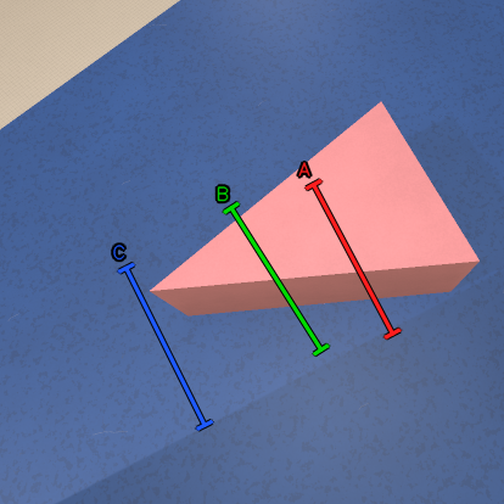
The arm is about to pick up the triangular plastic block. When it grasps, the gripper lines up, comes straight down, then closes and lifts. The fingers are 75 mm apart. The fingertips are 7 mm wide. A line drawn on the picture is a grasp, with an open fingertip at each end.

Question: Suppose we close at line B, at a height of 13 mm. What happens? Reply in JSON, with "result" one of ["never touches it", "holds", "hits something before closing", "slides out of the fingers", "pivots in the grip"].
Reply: {"result": "holds"}
